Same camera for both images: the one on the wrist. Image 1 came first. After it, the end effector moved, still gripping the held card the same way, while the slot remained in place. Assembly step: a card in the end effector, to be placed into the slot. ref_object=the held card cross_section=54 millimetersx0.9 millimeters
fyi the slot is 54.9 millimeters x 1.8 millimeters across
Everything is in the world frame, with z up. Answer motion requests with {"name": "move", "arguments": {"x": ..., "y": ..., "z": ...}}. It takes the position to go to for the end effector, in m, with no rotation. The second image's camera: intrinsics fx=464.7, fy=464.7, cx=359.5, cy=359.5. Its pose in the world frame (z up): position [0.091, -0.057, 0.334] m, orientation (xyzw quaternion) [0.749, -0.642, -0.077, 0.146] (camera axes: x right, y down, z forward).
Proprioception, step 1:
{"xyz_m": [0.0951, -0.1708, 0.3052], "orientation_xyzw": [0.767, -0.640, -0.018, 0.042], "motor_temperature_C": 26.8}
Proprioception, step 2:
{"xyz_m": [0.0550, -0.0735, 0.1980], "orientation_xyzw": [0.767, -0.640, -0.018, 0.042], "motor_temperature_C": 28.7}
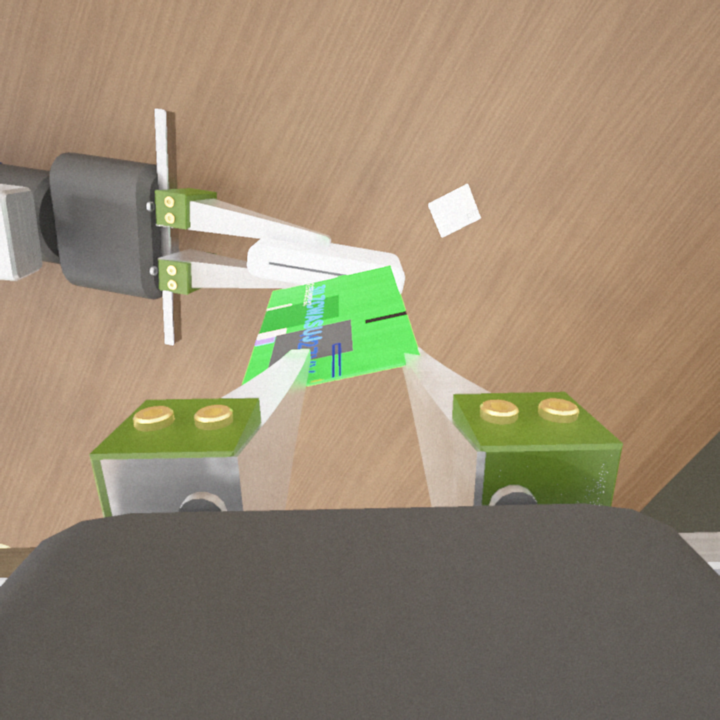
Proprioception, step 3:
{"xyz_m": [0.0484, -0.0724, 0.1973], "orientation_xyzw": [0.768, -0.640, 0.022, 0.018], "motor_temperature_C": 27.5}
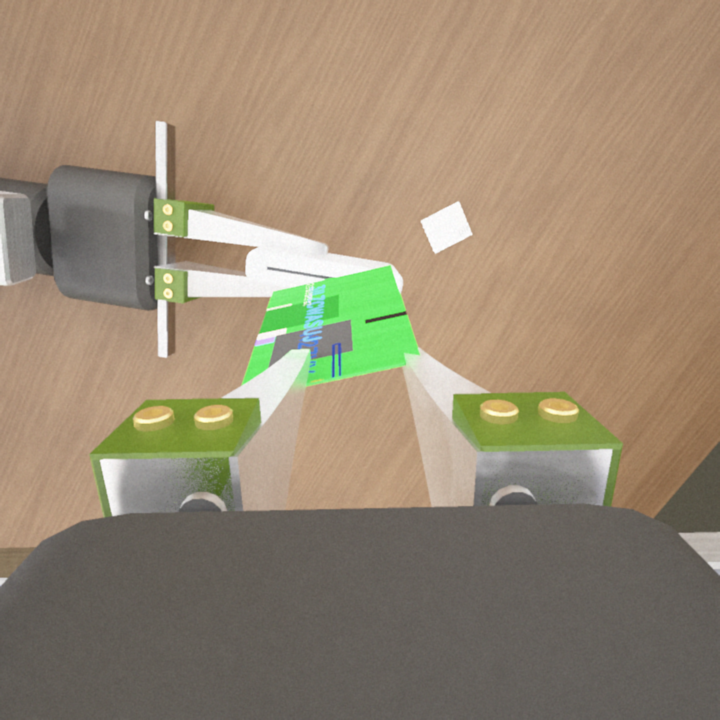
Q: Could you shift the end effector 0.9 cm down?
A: {"name": "move", "arguments": {"x": 0.0484, "y": -0.0724, "z": 0.1883}}
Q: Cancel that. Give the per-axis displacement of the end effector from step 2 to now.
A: [-0.0066, 0.0011, -0.0007]
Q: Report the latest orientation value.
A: [0.768, -0.640, 0.022, 0.018]
